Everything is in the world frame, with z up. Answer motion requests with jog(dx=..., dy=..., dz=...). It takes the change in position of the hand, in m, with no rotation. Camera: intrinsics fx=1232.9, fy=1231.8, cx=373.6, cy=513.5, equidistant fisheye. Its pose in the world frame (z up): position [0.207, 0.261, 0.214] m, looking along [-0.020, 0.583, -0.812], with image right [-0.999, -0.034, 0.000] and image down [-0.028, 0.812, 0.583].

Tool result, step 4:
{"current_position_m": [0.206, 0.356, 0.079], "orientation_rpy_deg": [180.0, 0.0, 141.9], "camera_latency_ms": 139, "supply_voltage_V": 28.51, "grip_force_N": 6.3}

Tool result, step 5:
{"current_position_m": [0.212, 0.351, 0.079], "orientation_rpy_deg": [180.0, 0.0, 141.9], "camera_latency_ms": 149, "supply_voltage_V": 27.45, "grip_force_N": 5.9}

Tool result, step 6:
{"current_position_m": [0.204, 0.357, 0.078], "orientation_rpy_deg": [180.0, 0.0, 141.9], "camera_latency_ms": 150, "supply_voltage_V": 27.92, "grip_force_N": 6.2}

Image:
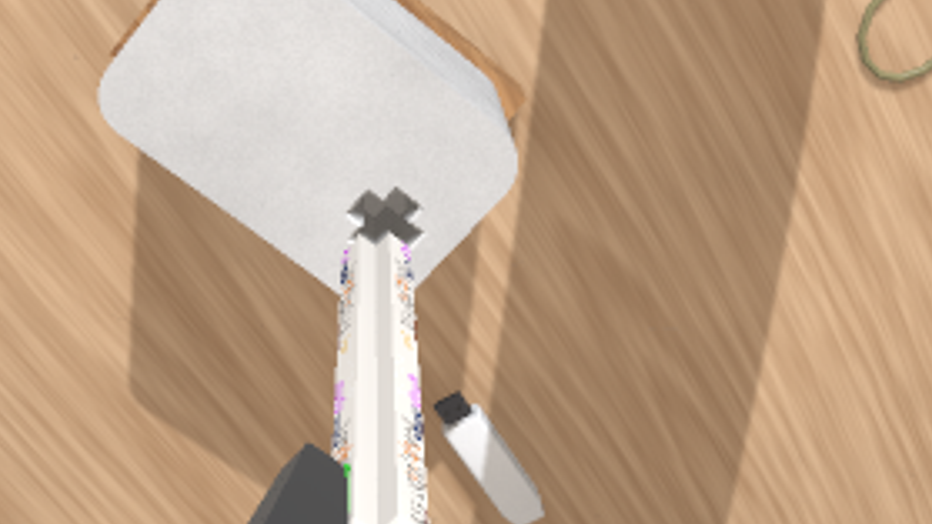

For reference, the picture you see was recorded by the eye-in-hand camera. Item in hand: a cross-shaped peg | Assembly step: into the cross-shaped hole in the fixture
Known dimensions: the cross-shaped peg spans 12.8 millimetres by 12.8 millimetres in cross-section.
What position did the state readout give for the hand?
[0.204, 0.357, 0.078]
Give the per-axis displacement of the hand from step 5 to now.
[-0.008, 0.006, -0.001]
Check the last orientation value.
[180.0, 0.0, 141.9]
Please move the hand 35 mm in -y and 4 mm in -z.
jog(dx=0.000, dy=-0.035, dz=-0.004)
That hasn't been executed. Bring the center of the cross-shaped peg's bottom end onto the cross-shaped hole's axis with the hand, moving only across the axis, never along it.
jog(dx=-0.002, dy=-0.002, dz=0.000)
